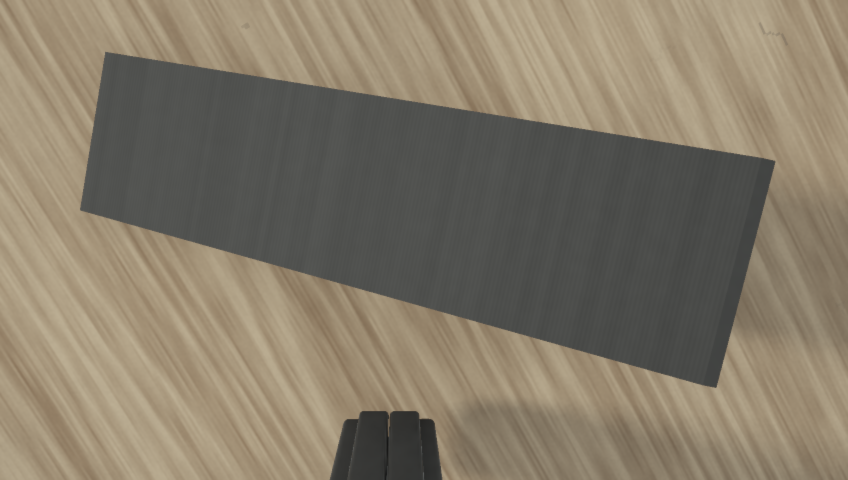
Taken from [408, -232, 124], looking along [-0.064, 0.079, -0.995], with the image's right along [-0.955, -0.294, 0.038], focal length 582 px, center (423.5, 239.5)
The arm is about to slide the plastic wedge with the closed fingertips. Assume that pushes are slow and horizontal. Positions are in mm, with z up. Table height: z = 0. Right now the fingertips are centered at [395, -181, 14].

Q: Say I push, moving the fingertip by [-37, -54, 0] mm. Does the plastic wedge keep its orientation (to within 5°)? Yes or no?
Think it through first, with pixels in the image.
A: The push goes from [388, 453] to [655, 246].
In the image, it goes mostly right.
The center of mass is at [447, 208].
The push's line passes below the center of mass.
Pushing right, below the center of mass, turns it counterclockwise.
Answer: No
